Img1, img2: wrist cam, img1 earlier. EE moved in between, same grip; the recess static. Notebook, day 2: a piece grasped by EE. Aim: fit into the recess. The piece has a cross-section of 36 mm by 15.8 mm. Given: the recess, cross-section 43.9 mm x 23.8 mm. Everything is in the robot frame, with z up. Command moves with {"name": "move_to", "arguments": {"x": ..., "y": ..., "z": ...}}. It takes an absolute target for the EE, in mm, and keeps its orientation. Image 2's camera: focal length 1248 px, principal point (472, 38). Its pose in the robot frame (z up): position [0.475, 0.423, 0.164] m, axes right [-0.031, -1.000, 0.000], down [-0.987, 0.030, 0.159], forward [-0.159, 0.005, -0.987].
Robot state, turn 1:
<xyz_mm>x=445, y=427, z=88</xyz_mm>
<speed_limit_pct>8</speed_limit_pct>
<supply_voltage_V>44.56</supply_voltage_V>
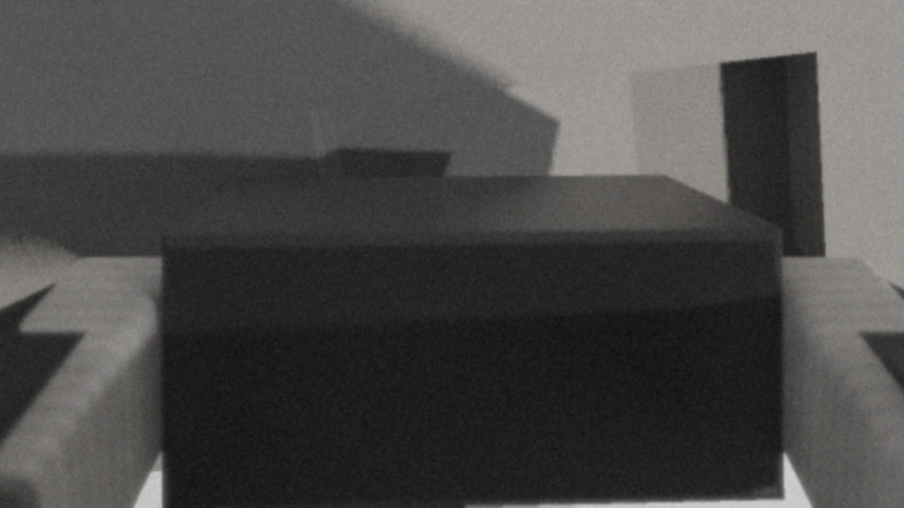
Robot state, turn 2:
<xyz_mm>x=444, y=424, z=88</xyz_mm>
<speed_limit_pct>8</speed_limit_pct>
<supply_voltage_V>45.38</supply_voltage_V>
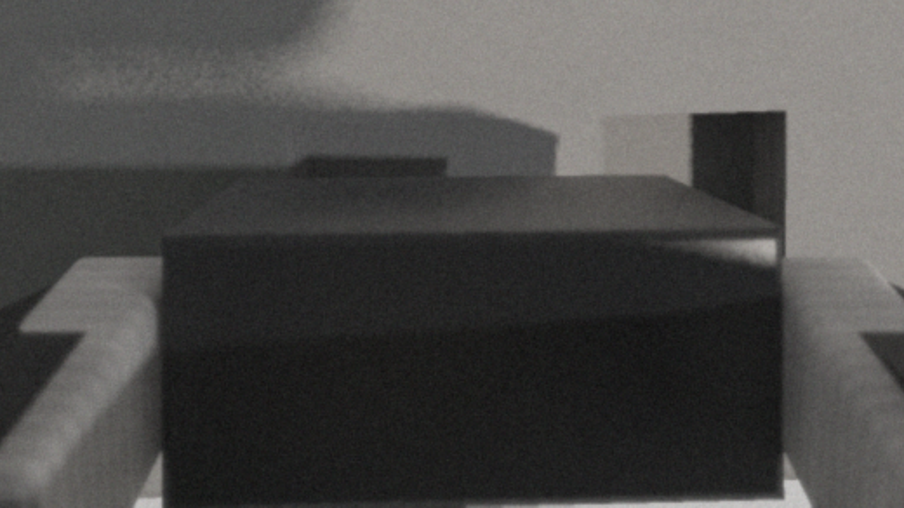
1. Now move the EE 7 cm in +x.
{"name": "move_to", "arguments": {"x": 514, "y": 424, "z": 88}}
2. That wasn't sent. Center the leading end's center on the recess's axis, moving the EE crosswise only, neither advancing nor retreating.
{"name": "move_to", "arguments": {"x": 444, "y": 417, "z": 88}}
